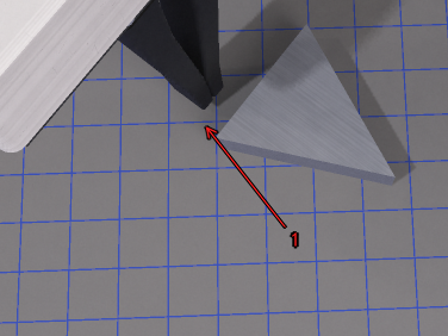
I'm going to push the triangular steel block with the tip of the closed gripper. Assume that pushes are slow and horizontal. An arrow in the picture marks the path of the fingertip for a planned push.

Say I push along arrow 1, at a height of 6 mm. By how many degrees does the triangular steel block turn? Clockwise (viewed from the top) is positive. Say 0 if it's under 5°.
17
